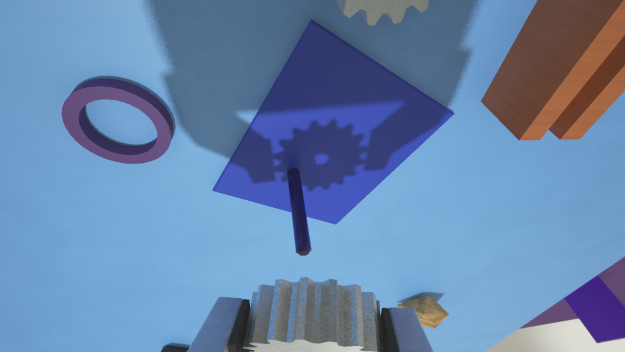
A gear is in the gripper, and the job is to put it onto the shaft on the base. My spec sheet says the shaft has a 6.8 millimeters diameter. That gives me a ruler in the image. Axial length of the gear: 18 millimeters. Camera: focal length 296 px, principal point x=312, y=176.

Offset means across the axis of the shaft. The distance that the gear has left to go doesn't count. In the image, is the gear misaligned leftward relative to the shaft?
No
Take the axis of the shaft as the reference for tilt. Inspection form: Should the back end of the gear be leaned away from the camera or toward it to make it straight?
The back end should be leaned 4° toward the camera.
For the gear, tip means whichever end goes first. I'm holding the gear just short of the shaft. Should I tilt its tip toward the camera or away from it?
Away from the camera.
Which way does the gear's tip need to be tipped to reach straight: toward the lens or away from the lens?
Away from the lens, by 4°.
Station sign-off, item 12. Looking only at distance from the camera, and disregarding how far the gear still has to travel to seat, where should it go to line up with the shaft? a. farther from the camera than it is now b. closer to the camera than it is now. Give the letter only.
b
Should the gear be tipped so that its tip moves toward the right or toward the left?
Its tip should move toward the left.
